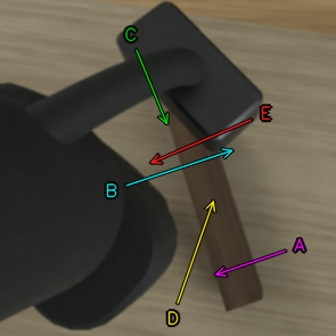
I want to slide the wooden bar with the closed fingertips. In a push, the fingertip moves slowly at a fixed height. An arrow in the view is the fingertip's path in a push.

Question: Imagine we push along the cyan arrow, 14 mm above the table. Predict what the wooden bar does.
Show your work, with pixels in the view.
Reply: The push goes from [126, 185] to [231, 150].
In the view, it goes mostly right.
The center of mass is at [214, 202].
The push's line passes above the center of mass.
Pushing right, above the center of mass, turns it clockwise.
Answer: It slides, and turns clockwise by about 35° (seen from above).
